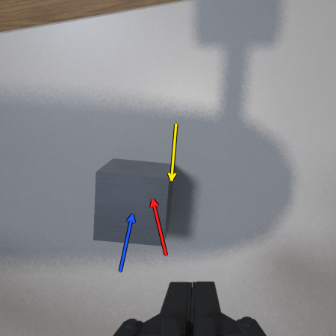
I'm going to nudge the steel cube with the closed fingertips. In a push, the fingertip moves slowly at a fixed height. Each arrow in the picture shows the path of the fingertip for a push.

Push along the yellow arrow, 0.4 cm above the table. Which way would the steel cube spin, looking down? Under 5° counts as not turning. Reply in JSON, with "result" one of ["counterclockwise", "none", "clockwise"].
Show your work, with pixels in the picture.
The push goes from (176, 124) to (171, 179).
In the picture, it goes mostly down.
The center of mass is at (136, 199). Projected to the push's height, it's at (141, 191).
The push's line passes right of the center of mass.
Pushing down, right of the center of mass, turns it clockwise.
Answer: {"result": "clockwise"}
